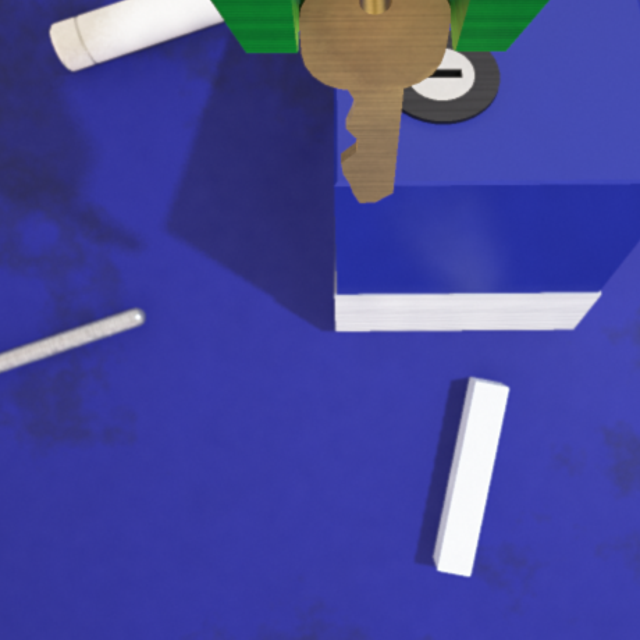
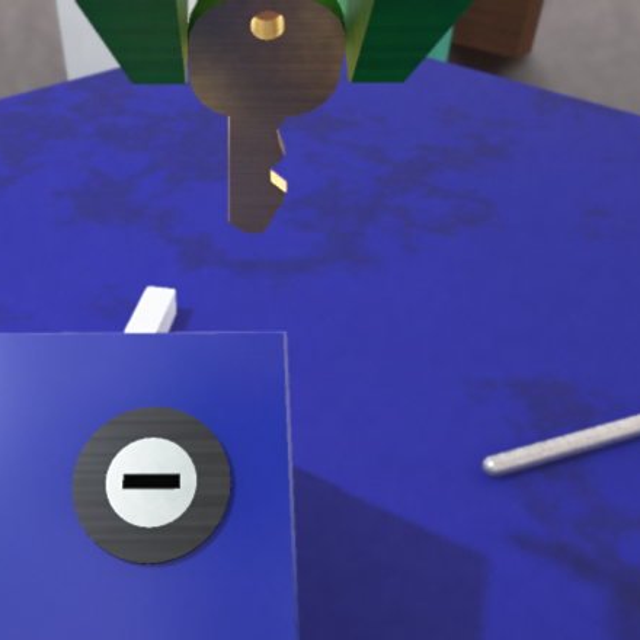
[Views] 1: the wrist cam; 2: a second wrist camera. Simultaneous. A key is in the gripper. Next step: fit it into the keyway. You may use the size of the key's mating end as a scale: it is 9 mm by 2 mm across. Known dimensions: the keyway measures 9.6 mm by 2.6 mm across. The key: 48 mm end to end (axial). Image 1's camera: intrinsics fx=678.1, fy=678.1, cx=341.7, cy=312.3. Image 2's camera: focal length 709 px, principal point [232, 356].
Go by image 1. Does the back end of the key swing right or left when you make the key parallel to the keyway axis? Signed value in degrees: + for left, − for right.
0

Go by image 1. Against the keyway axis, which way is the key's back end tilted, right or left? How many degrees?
0°

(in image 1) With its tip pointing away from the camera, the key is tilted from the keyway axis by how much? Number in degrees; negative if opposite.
0

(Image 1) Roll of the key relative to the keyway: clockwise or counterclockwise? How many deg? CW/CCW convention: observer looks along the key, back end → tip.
0°

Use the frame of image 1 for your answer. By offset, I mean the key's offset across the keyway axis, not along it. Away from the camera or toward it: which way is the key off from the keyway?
toward

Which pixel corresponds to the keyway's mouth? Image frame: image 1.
[440, 73]

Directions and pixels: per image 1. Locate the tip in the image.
[366, 198]

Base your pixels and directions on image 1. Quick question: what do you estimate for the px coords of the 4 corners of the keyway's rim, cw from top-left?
[418, 69], [461, 68], [462, 78], [419, 78]

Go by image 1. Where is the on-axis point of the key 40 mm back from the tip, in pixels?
[374, 17]

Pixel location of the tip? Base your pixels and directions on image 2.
[254, 228]

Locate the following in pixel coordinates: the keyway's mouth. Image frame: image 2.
[151, 481]

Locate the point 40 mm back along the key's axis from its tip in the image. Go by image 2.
[266, 42]

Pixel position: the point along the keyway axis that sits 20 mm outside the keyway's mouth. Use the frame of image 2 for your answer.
[136, 447]

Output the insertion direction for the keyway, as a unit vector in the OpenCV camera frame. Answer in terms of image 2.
[0.00, 0.40, 0.92]

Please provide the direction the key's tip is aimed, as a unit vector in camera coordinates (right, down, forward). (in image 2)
[-0.01, 0.39, 0.92]

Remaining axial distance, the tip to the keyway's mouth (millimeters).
13.0 mm

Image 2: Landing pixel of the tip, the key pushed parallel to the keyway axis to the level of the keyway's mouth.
[252, 267]

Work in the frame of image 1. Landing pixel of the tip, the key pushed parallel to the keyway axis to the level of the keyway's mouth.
[364, 234]

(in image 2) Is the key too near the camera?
No

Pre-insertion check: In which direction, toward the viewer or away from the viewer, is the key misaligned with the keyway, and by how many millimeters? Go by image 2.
Away from the viewer, 39.1 mm
